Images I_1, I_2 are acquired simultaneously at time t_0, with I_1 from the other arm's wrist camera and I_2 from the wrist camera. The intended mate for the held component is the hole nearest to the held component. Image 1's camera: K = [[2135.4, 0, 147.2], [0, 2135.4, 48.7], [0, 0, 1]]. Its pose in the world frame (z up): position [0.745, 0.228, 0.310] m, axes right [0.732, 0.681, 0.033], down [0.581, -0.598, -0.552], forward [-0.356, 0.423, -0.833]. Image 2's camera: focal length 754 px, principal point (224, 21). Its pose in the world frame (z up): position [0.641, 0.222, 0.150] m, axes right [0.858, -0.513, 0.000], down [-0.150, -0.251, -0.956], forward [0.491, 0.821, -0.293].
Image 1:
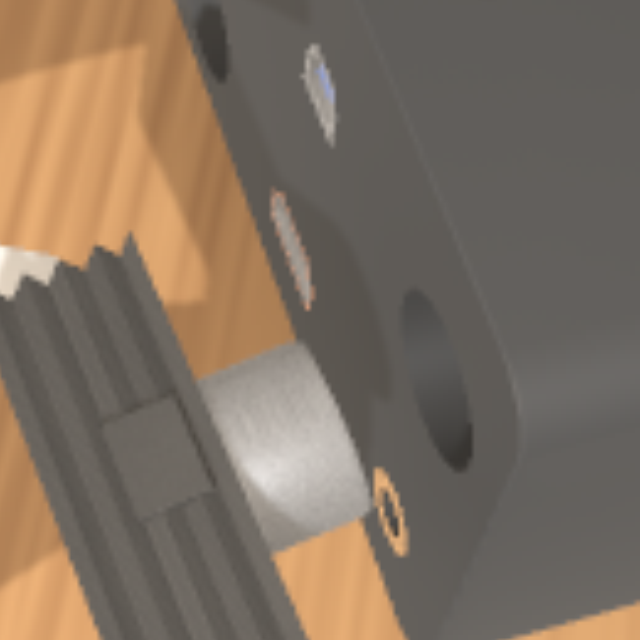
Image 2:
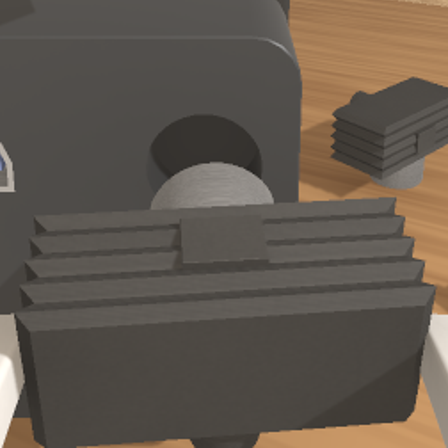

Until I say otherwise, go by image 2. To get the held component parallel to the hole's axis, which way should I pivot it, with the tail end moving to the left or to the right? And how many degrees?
Left, 5°
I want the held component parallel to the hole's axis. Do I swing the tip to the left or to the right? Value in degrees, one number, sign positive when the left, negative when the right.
-5
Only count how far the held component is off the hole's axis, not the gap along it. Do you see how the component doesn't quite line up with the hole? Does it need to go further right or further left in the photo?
It needs to go further left.
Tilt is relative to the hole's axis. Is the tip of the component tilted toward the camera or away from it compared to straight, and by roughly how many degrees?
Toward the camera, 9°
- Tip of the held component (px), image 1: (334, 424)
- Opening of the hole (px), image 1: (435, 379)
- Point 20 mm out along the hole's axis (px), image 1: (273, 421)
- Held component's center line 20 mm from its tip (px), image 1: (175, 491)
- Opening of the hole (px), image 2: (204, 167)
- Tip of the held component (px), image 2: (211, 211)
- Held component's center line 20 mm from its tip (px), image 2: (221, 300)
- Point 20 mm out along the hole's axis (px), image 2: (201, 226)
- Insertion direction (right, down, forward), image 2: [0.00, -0.29, 0.96]
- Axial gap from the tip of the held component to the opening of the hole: 12.9 mm
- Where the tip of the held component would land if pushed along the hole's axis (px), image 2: (212, 174)
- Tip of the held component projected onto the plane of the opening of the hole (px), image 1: (438, 397)
